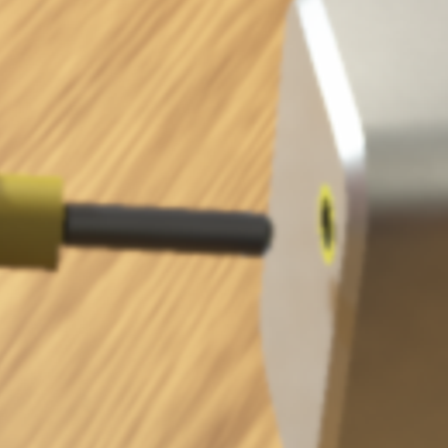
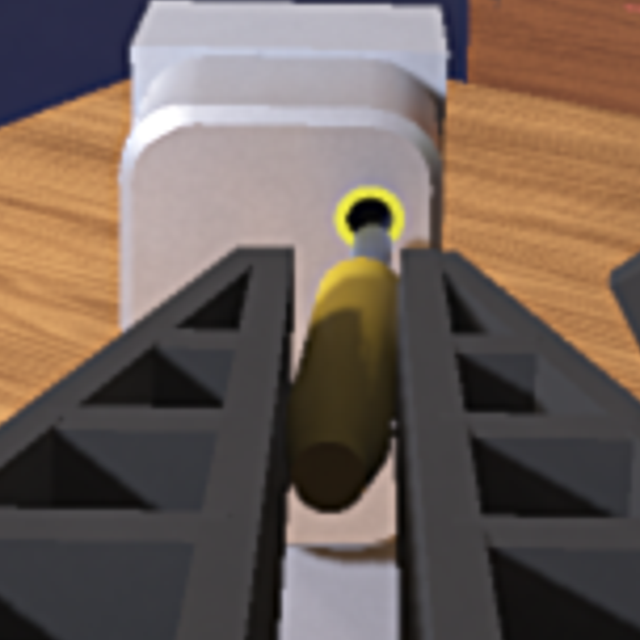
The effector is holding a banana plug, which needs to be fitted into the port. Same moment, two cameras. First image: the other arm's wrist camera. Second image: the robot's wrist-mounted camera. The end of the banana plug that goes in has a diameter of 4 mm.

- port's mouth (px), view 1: (327, 224)
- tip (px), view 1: (270, 235)
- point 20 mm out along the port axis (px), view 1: (93, 237)
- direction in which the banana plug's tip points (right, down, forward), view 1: [0.99, 0.05, 0.13]
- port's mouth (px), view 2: (369, 219)
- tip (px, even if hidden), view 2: (373, 243)
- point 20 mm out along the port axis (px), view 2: (370, 298)
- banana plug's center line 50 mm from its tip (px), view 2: (335, 443)
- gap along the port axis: 5 mm
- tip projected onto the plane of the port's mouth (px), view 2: (372, 225)
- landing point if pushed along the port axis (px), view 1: (327, 232)
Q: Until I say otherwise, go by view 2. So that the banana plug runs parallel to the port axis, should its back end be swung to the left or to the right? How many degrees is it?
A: right, 3°
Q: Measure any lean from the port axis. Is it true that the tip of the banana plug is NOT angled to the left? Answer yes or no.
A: yes
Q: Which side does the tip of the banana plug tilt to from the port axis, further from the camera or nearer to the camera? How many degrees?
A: further, 5°
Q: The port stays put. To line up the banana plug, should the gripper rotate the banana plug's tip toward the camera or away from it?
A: Rotate the tip 5° toward the camera.
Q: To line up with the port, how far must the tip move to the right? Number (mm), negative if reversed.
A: 0
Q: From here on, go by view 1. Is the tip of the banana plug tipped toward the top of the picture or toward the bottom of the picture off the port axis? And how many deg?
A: down, 6°
